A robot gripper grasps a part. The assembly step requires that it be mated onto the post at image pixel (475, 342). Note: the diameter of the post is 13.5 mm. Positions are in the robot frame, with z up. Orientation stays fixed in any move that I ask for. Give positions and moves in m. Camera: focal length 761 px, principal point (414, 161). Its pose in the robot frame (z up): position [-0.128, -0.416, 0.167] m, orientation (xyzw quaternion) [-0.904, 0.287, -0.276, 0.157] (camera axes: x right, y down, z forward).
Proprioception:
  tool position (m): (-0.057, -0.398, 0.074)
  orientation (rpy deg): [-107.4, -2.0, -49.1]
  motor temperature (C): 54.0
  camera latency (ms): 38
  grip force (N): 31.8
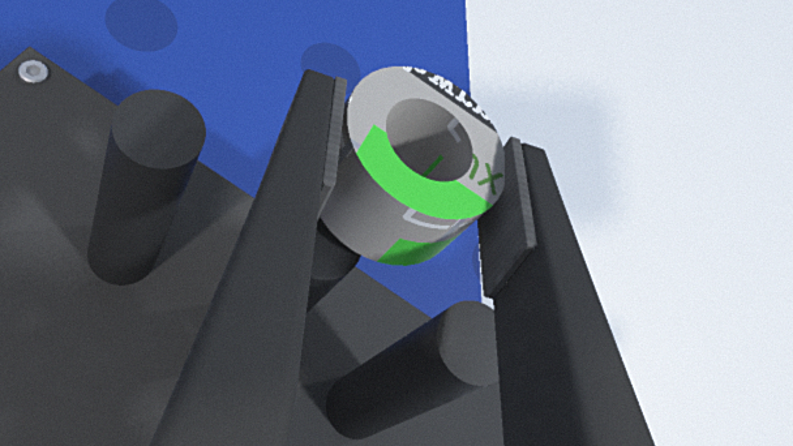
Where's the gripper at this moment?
(-0.057, -0.398, 0.074)
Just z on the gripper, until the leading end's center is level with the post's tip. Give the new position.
(-0.057, -0.398, 0.072)
